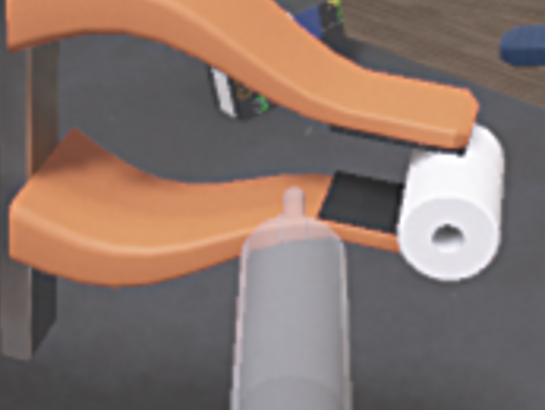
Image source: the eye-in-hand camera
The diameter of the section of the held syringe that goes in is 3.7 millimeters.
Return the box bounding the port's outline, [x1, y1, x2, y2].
[431, 224, 464, 252]
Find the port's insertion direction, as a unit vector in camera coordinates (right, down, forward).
[0.16, -0.56, 0.82]
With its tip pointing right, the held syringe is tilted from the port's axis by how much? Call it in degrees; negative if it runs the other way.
-9
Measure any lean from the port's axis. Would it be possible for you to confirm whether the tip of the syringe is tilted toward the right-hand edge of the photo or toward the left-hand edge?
It is tilted toward the left-hand edge.
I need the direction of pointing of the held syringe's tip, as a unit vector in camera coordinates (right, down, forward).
[0.02, -0.61, 0.79]
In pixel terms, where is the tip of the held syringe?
[294, 196]
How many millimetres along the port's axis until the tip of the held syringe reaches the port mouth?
5 mm
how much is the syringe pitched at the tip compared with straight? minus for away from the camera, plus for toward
+2°
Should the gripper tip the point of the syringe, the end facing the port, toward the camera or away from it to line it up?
Away from it
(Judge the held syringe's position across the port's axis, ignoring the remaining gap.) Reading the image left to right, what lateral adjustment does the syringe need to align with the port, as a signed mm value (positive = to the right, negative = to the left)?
+22 mm
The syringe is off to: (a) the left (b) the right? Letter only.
a
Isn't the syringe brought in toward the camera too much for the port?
Yes
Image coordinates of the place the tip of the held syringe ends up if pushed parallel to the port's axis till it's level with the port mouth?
[299, 179]
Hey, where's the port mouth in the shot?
[448, 238]
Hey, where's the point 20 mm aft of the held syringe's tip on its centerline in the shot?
[293, 280]
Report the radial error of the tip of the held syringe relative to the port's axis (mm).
23
